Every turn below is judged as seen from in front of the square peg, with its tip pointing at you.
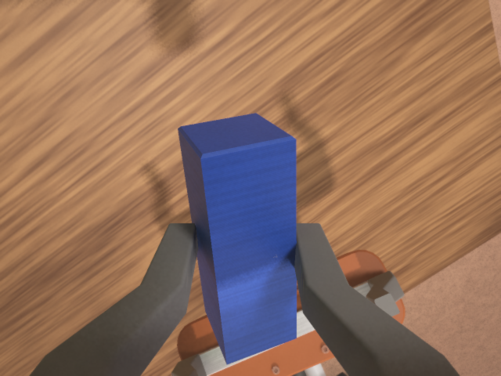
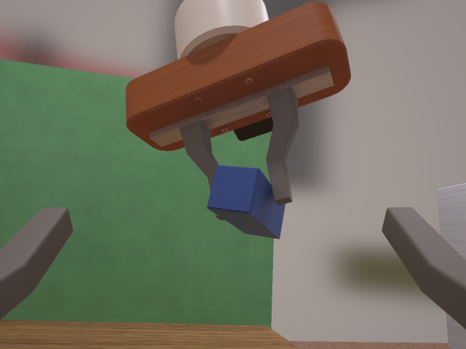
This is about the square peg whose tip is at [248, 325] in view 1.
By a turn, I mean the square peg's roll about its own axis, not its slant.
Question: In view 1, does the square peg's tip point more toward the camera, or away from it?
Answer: Away
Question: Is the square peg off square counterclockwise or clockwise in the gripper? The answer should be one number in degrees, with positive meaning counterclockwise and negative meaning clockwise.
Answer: -21
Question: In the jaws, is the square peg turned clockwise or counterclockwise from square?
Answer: Clockwise
